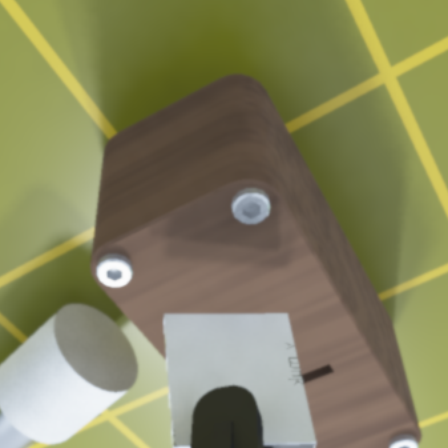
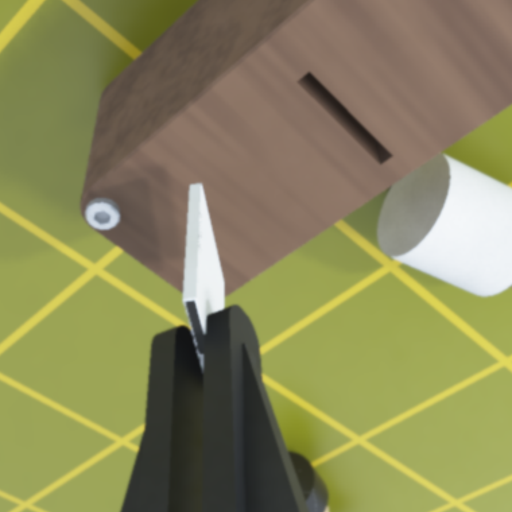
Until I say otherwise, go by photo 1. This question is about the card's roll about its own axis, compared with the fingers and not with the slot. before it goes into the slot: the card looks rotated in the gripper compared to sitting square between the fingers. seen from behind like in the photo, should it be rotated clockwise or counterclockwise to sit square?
counterclockwise
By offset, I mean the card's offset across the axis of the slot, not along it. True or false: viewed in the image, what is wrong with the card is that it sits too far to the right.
False
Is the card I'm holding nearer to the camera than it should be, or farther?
It's nearer than it should be.
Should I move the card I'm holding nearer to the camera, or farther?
I should move it farther.
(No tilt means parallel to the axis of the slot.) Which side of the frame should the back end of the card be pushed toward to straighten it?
Left
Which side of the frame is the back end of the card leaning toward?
Right
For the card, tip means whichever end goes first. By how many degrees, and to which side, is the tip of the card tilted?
4° to the left
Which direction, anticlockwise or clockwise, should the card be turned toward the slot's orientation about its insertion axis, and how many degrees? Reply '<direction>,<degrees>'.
anticlockwise,34
